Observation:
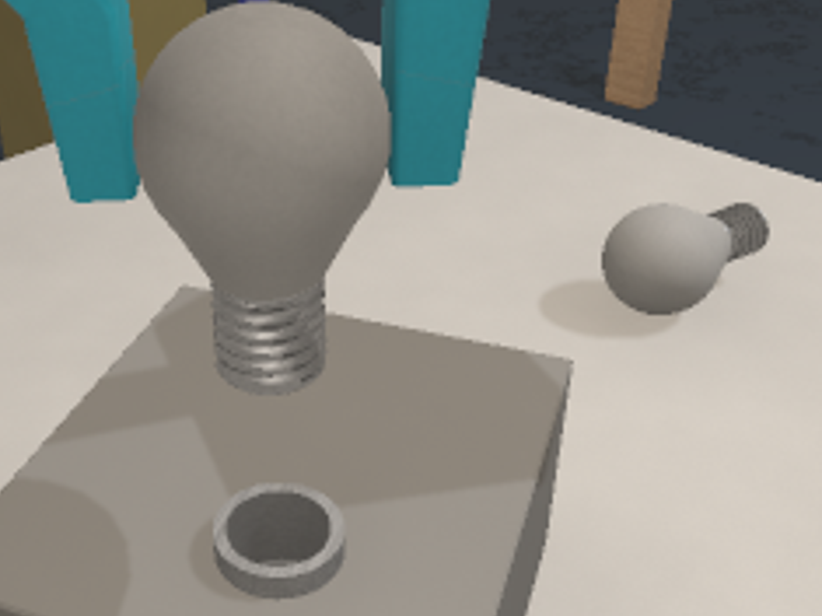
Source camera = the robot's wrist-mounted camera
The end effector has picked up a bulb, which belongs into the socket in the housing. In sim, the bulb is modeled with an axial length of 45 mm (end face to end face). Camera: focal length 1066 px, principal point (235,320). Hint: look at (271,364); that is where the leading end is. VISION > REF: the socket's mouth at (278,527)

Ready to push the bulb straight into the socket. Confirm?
Yes. It's lined up and straight, so push it straight in.
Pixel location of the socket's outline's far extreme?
(276,491)
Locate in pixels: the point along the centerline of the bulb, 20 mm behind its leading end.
(265,223)
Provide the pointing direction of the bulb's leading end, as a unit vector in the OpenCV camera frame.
[0.05, 0.83, 0.55]
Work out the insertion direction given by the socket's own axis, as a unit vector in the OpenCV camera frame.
[0.05, 0.83, 0.55]
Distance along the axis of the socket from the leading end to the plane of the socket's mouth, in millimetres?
28 mm
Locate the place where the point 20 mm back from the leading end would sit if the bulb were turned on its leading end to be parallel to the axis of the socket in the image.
(265,223)
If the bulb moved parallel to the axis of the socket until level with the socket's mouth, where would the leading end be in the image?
(278,527)
